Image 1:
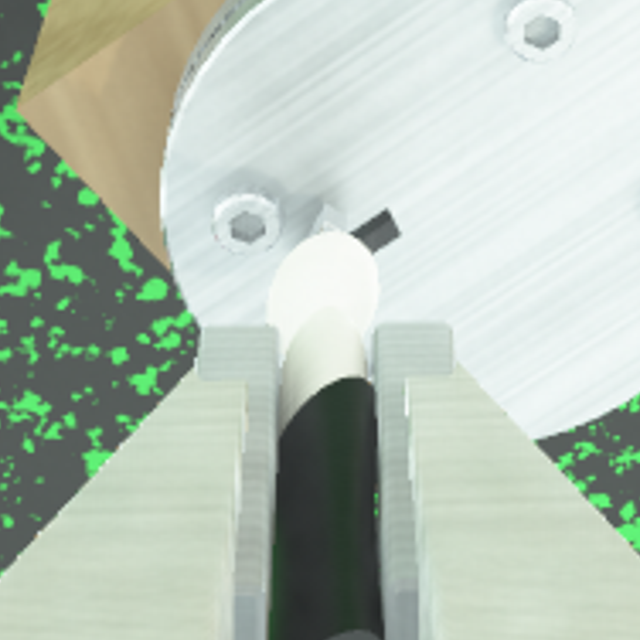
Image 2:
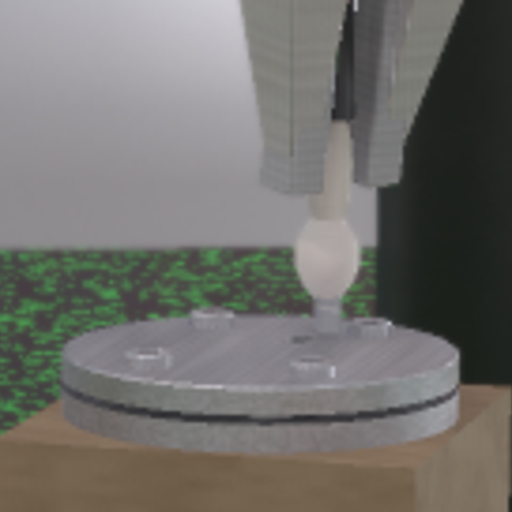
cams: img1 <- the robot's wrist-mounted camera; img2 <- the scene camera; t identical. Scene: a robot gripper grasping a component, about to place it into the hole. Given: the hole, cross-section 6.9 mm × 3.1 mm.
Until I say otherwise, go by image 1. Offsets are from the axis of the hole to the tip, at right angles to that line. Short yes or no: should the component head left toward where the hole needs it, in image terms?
No
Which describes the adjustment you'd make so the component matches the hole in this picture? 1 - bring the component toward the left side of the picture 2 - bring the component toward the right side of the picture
2
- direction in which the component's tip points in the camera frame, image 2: [0.00, 0.98, 0.22]
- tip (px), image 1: (323, 232)
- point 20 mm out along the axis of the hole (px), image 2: (299, 197)
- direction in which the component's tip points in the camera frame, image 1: [-0.10, -0.41, 0.90]
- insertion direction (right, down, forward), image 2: [0.00, 0.98, 0.22]
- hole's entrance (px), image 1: (367, 239)
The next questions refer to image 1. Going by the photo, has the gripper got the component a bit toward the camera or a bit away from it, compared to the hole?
A bit toward the camera, 1 mm.
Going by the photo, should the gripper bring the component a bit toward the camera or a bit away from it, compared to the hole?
A bit away from the camera, 1 mm.
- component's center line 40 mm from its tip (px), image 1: (321, 534)
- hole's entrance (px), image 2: (297, 339)
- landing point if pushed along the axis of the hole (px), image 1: (323, 226)
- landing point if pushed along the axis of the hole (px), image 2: (326, 338)
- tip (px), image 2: (326, 330)
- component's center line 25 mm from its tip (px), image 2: (328, 153)
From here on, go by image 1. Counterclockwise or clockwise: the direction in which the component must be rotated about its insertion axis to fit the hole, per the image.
clockwise
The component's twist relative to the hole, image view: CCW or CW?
CCW
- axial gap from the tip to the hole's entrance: 1 mm
